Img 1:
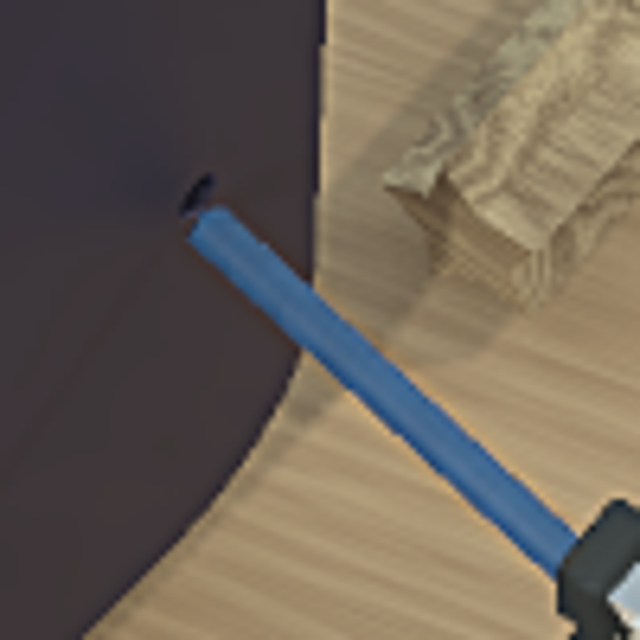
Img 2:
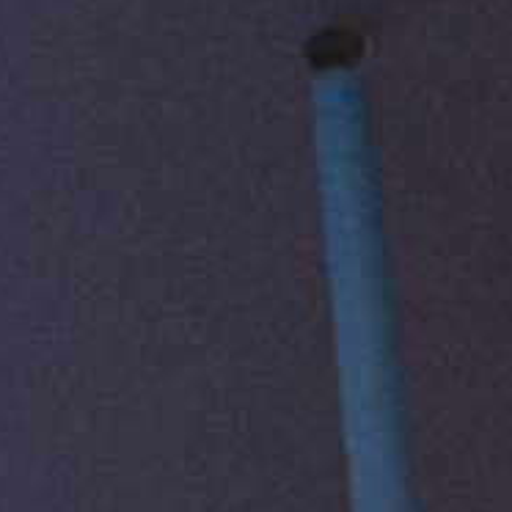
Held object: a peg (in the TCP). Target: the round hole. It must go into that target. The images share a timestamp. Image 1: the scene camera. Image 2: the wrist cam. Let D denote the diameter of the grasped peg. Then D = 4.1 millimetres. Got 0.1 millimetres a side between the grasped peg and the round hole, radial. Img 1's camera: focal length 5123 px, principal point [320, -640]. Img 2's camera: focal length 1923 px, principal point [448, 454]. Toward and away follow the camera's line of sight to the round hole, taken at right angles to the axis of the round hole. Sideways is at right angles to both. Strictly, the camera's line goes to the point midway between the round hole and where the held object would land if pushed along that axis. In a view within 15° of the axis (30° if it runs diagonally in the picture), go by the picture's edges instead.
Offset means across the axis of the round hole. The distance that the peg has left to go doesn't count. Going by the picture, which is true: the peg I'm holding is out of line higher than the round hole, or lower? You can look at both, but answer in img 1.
lower
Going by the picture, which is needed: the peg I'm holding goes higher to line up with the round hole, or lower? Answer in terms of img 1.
higher
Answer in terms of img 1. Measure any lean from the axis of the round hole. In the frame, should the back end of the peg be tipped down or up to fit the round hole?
up
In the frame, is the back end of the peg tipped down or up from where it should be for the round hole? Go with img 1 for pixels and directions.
down
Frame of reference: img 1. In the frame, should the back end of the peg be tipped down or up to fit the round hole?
up
